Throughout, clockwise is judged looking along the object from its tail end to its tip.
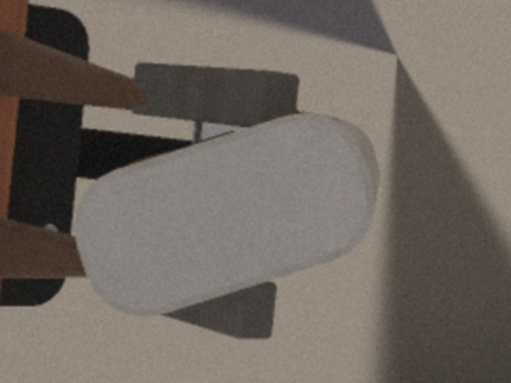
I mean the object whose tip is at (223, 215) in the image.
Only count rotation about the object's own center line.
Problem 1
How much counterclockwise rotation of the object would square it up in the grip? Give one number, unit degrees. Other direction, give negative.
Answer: 24

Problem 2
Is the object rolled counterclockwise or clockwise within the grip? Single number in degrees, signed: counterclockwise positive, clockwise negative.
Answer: -24
